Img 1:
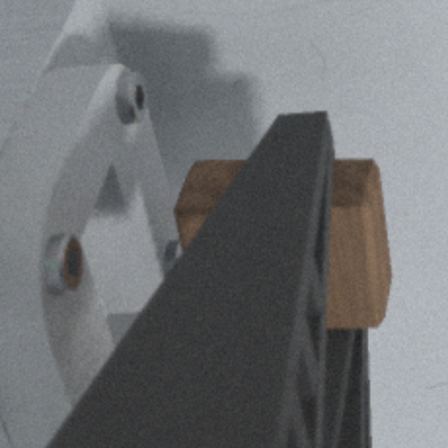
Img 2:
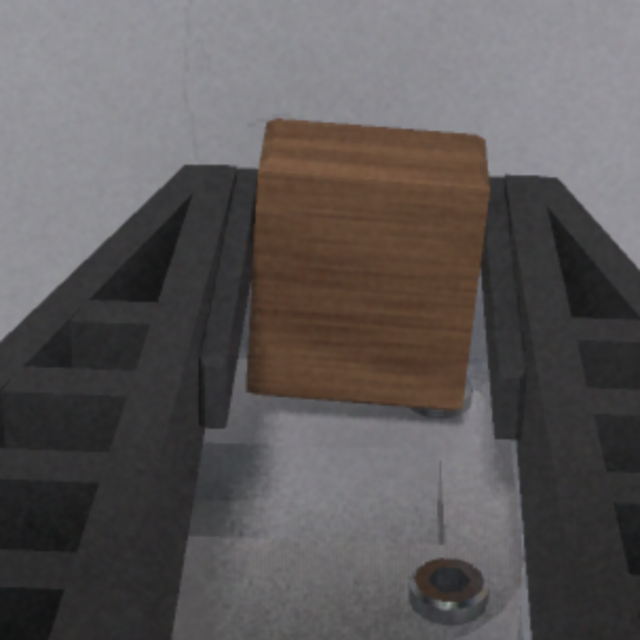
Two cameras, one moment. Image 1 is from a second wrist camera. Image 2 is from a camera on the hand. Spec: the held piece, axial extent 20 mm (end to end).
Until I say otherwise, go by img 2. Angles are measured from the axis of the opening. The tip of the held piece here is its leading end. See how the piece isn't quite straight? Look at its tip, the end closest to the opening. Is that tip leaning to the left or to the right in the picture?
Left

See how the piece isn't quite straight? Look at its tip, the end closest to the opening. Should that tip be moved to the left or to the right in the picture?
Right

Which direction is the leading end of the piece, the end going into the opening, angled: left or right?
left

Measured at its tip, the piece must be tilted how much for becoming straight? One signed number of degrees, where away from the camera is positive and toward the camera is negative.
-2°

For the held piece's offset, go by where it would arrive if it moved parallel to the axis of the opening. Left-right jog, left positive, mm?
3.5 mm

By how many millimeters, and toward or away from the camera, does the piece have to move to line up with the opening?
8.1 mm toward the camera.
